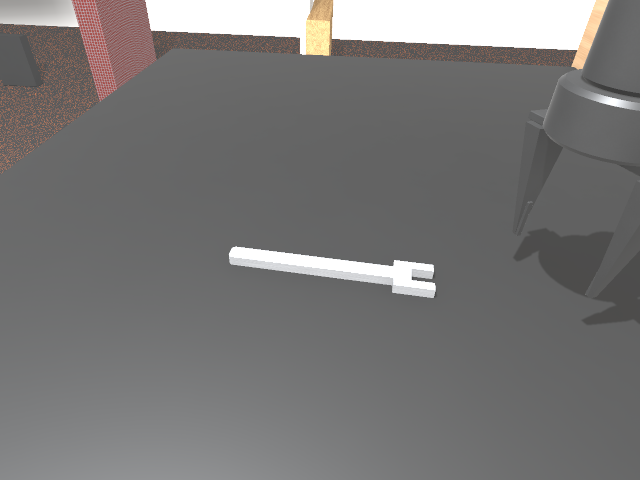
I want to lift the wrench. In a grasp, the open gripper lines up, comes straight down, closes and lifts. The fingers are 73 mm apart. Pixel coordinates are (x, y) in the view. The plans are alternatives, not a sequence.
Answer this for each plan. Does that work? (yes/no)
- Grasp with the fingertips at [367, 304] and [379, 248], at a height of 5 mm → yes
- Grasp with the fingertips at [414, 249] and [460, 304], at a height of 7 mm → no
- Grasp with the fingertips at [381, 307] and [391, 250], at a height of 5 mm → yes
